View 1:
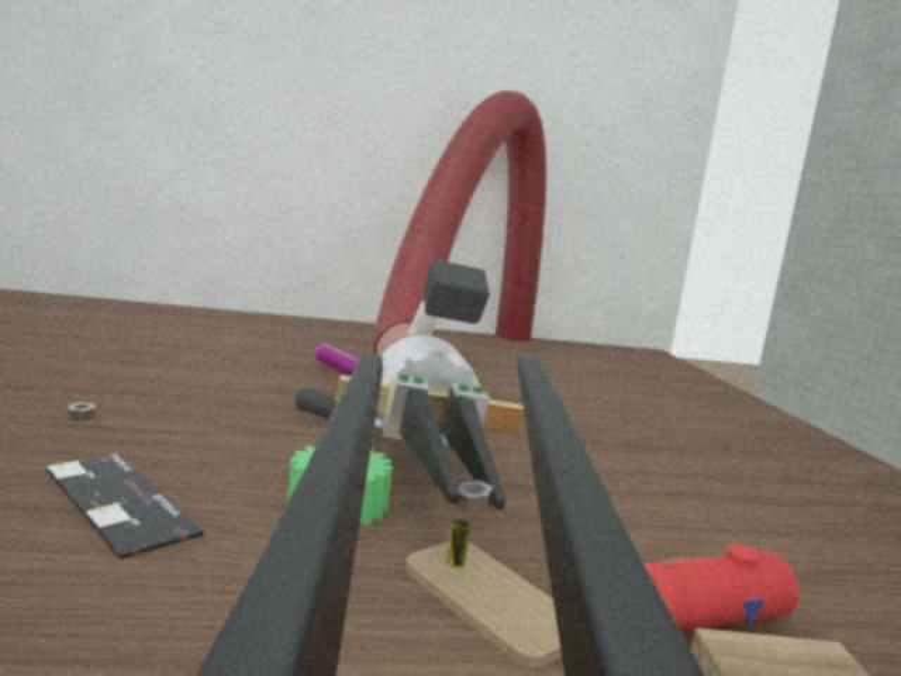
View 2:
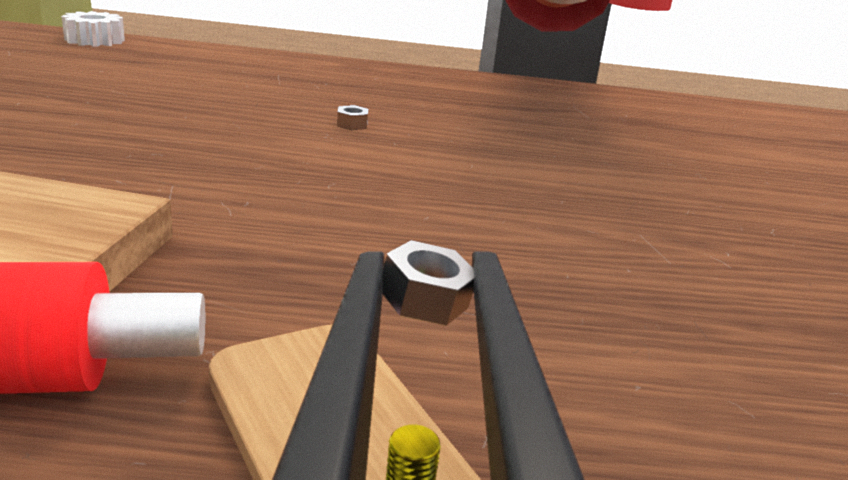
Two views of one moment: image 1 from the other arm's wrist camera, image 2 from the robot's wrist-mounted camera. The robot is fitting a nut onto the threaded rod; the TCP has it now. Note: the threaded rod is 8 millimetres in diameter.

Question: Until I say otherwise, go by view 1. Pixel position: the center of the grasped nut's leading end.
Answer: (474, 505)
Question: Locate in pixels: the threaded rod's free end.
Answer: (460, 523)
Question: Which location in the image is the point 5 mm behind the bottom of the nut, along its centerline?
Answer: (474, 493)
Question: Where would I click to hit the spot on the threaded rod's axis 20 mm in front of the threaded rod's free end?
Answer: (467, 478)
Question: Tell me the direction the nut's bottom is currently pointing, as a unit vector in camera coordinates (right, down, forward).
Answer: [0.02, 0.97, 0.23]
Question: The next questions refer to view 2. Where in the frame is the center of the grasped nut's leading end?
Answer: (423, 300)
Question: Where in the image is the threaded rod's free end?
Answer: (415, 440)
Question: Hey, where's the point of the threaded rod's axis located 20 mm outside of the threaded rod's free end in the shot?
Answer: (428, 329)
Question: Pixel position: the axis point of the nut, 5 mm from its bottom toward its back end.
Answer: (430, 273)
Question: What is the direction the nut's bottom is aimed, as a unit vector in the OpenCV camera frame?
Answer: [-0.24, 0.87, 0.42]
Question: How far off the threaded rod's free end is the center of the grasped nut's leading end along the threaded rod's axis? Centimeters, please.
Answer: 1.57 cm
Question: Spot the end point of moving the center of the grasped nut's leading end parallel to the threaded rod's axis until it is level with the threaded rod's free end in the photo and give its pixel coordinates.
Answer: (414, 379)
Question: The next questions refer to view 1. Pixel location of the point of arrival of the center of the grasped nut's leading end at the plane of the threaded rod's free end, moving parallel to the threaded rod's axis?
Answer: (469, 542)
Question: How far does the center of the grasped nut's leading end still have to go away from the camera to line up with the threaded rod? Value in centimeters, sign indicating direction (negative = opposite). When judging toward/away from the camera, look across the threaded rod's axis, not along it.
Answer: 1.42
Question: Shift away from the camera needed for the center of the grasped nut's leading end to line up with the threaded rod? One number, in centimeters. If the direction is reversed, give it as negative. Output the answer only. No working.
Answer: 1.42
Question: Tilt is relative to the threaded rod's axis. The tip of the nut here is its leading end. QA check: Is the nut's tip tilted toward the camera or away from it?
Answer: The tip is tilted 2.4° away from the camera.
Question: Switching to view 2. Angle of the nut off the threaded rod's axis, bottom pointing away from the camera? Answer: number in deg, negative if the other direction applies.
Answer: -0.6
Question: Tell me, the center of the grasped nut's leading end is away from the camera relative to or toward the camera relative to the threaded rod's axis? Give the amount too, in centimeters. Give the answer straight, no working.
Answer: away, 1.48 cm
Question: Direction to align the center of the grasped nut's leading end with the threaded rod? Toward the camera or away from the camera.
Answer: toward
